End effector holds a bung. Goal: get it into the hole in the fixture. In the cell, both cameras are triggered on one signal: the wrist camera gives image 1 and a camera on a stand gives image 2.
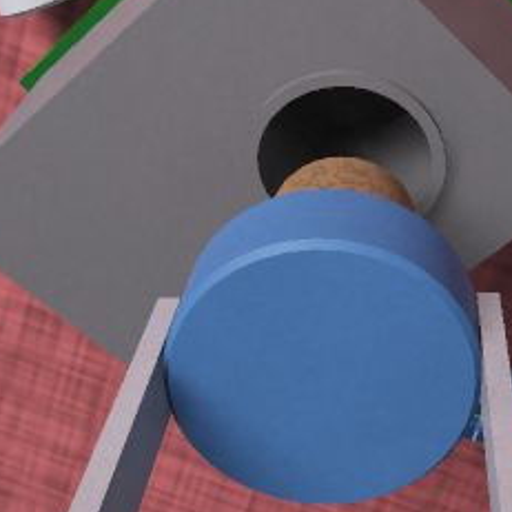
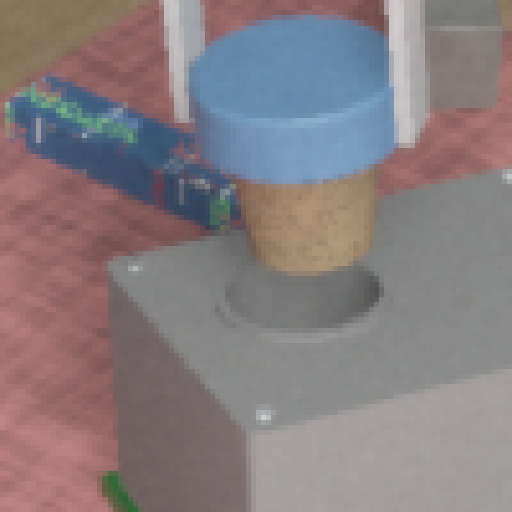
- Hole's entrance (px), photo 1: x=345, y=163
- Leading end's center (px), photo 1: x=343, y=222
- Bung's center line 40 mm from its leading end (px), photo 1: x=323, y=378
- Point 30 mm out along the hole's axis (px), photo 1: x=328, y=271
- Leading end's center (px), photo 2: x=311, y=239
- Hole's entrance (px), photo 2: x=303, y=291
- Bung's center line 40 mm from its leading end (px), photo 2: x=296, y=71
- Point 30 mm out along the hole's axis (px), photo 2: x=299, y=161
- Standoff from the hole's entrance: 9.0 mm
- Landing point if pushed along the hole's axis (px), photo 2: x=312, y=277
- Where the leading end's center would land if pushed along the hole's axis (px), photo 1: x=347, y=193
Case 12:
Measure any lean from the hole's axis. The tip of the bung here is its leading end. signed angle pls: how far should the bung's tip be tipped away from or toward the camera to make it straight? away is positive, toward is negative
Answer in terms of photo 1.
-5°
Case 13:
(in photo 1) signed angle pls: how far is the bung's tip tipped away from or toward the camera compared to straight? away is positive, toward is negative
+5°
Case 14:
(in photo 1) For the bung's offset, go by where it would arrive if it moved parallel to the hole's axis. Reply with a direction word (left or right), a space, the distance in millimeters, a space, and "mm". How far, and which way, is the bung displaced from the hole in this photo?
right 1.2 mm
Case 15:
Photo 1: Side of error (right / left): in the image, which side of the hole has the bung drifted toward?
Right
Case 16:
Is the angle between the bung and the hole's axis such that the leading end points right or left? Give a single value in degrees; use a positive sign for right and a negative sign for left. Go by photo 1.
0
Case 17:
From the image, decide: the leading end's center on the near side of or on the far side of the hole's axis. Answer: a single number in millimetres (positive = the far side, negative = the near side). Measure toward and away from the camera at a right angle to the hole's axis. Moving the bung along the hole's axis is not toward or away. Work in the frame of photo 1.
6.3
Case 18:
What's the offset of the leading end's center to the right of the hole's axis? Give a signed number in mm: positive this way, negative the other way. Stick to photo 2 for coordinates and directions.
1.9
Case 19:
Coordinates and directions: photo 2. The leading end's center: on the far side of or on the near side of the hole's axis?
Far side
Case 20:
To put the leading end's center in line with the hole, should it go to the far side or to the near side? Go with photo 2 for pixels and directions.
Near side
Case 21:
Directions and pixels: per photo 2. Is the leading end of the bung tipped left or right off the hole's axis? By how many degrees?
Right, 3°
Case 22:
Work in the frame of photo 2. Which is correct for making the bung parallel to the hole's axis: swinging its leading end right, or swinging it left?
Left
